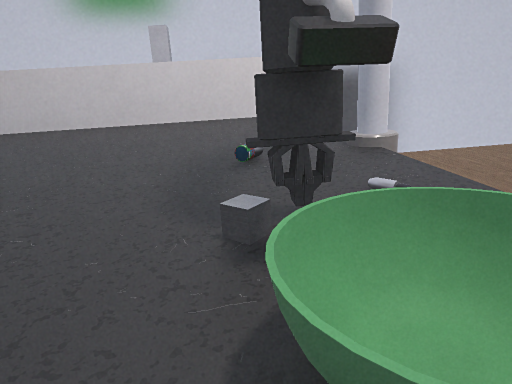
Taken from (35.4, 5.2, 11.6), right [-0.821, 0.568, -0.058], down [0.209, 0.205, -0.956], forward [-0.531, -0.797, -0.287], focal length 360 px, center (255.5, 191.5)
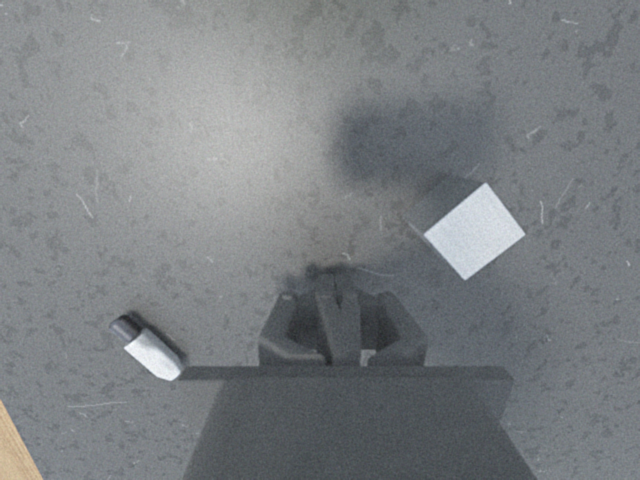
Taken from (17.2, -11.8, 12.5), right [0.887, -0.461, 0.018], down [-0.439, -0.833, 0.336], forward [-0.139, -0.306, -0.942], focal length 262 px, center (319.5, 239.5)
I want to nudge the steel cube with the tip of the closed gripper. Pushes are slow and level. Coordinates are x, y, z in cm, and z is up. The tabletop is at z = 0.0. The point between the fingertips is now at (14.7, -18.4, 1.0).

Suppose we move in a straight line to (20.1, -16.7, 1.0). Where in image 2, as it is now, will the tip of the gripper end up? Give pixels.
(422, 217)

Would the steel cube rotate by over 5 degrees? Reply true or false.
true
